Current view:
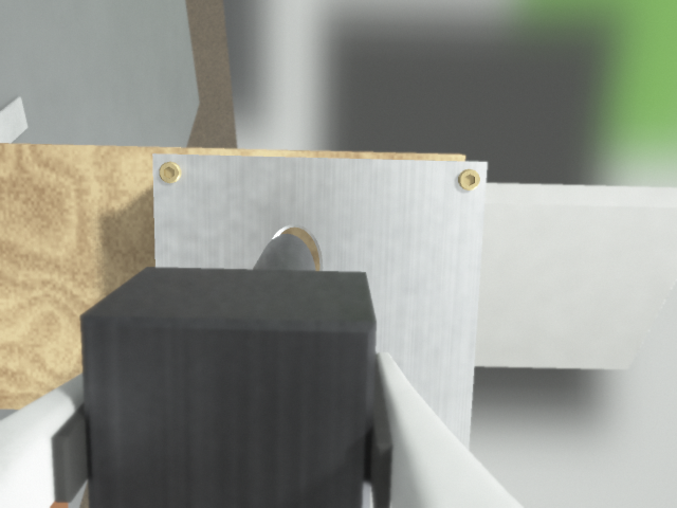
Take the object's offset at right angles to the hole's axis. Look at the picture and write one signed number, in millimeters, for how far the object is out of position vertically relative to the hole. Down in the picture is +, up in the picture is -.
-3.2 mm
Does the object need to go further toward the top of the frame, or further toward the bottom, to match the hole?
Further toward the bottom
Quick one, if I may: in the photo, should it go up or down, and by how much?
Down, 3.2 mm
